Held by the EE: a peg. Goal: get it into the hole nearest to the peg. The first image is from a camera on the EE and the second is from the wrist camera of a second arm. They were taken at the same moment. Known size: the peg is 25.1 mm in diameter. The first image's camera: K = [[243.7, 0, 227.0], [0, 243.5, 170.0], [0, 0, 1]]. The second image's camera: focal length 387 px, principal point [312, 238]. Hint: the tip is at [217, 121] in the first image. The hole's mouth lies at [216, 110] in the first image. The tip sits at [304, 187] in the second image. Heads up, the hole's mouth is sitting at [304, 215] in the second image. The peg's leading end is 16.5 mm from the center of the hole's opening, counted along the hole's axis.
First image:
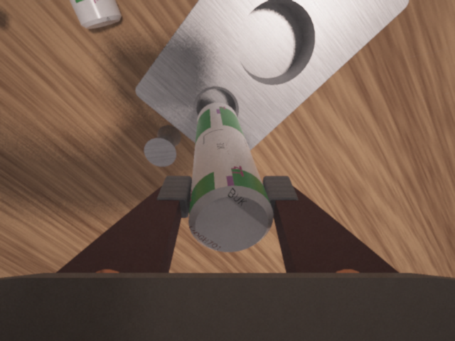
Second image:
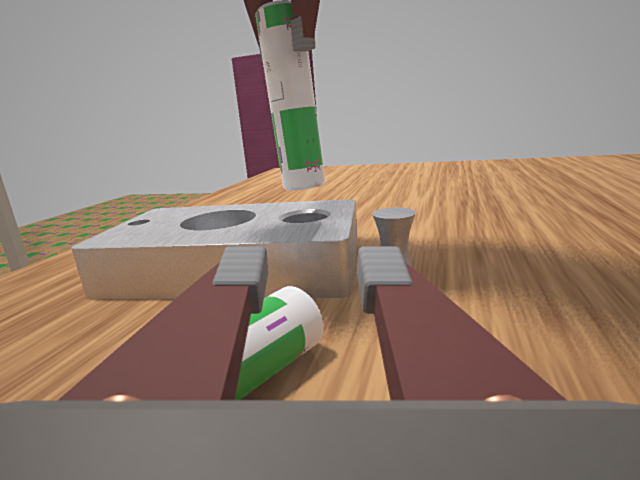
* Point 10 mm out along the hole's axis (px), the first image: [215, 114]
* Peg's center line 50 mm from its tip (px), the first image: [222, 156]
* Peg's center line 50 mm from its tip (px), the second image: [291, 98]
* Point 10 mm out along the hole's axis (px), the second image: [303, 199]
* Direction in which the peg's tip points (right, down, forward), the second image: [0.14, 0.96, 0.25]
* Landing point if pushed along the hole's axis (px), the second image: [307, 214]
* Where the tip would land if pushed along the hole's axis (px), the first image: [218, 113]
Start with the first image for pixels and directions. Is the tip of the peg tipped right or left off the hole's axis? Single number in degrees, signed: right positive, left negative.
-4
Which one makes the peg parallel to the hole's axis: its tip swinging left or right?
Right
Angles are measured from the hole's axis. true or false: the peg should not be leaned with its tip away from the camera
true
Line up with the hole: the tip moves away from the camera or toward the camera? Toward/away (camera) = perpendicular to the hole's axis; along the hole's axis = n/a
Toward
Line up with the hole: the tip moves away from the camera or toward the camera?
Toward
